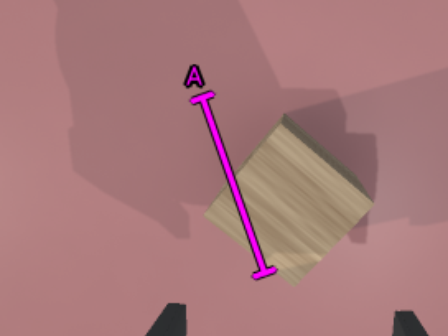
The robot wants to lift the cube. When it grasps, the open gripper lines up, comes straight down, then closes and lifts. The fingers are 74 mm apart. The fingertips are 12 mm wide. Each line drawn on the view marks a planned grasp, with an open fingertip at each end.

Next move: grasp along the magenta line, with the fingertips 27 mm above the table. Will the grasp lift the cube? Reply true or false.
false
